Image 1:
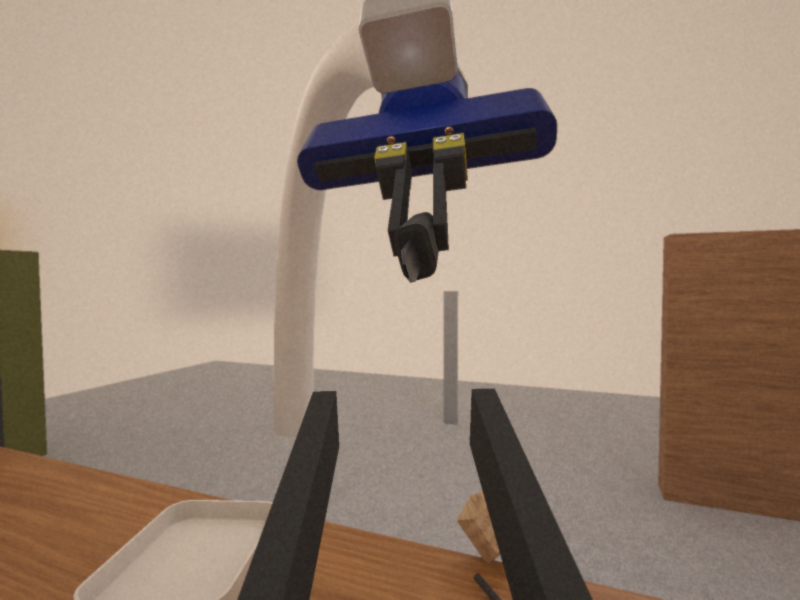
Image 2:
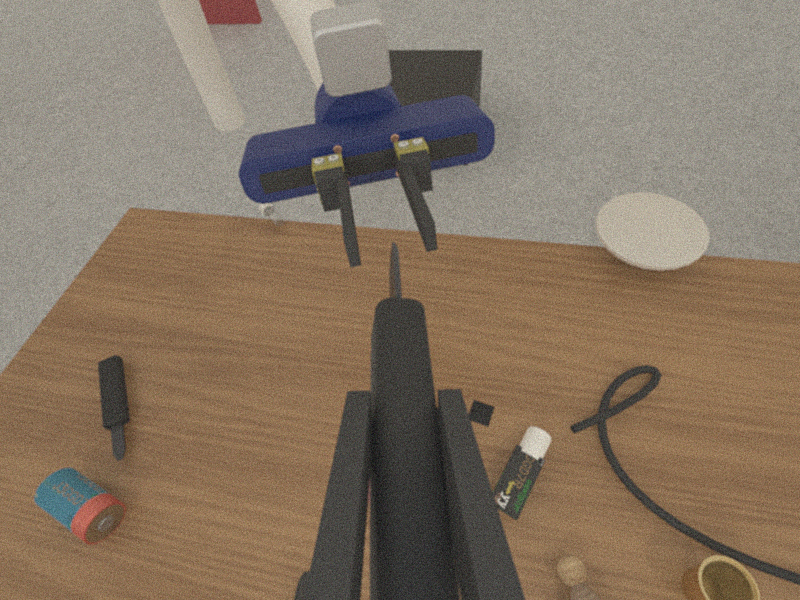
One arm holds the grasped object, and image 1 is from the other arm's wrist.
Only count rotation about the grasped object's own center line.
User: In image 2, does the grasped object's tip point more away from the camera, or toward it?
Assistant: Away
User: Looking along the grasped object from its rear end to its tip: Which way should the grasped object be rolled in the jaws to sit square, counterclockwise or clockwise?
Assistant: Counterclockwise
